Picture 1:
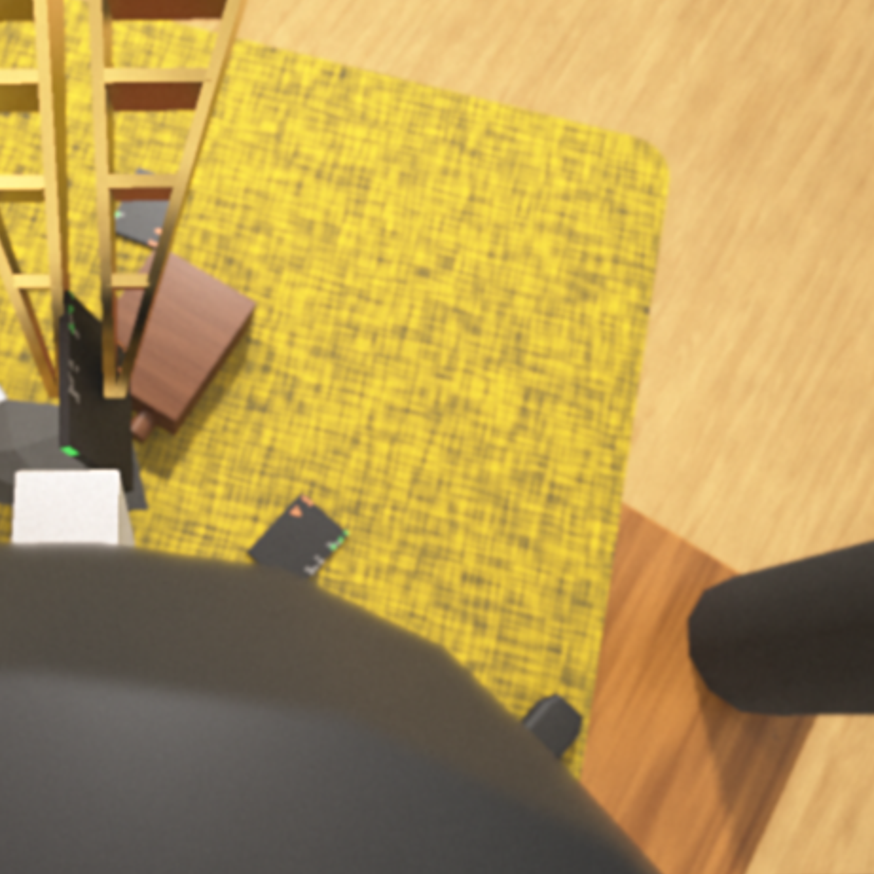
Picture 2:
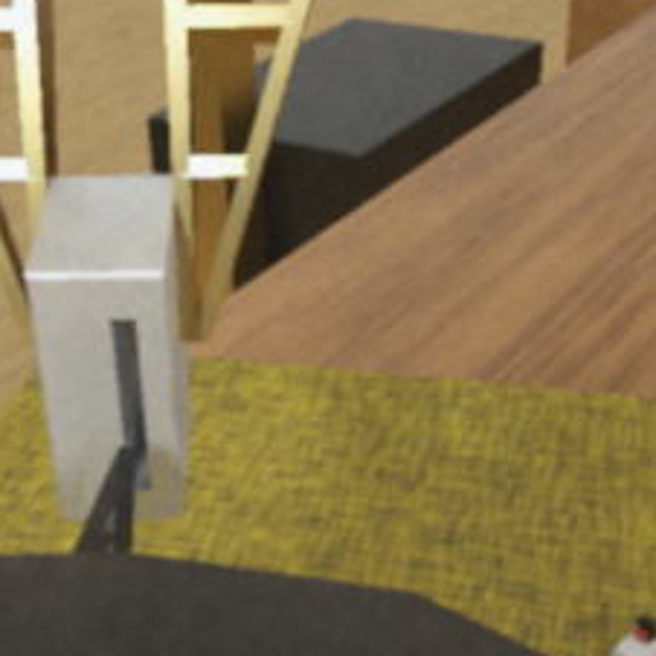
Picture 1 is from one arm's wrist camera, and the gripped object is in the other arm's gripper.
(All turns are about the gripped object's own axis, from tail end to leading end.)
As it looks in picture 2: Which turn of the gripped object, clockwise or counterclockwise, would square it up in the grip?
Counterclockwise
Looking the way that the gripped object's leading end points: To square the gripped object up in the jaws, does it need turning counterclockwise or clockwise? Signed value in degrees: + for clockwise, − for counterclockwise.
-24
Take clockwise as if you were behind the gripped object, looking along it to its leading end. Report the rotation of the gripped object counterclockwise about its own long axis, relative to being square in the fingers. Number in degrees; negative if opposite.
-24
